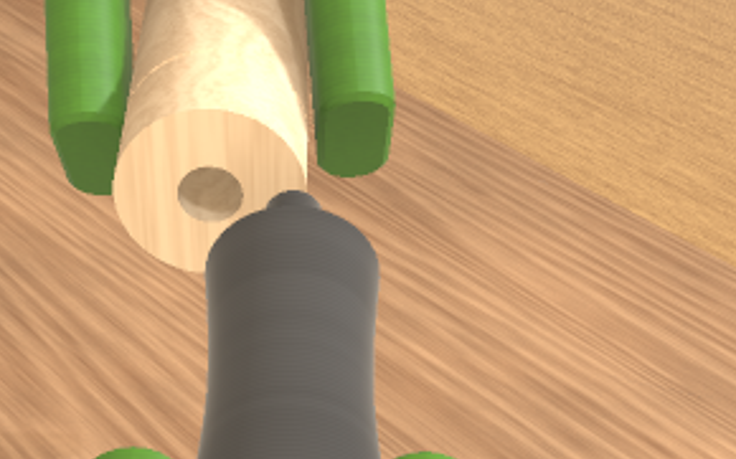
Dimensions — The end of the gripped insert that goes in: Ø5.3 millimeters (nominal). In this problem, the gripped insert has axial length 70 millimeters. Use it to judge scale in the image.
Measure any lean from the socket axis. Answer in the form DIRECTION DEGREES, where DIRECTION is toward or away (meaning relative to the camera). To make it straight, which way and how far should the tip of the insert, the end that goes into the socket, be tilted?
away 3

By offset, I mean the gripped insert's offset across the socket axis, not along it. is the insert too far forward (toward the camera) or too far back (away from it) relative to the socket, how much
too far back, 1.2 mm

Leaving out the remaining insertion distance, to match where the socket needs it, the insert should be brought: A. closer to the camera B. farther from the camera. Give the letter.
A

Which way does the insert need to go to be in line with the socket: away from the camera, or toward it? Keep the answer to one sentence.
It needs to go toward the camera.

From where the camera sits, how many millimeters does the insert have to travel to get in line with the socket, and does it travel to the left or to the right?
7.6 mm, to the left

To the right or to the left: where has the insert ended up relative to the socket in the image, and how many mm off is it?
To the right, 7.6 mm
